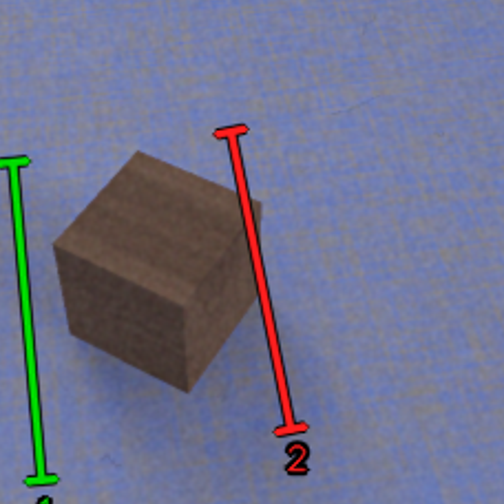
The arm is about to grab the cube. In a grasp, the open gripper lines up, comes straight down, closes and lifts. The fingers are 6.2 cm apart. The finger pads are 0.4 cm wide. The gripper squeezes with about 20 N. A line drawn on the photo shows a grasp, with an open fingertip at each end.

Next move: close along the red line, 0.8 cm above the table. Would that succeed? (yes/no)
no
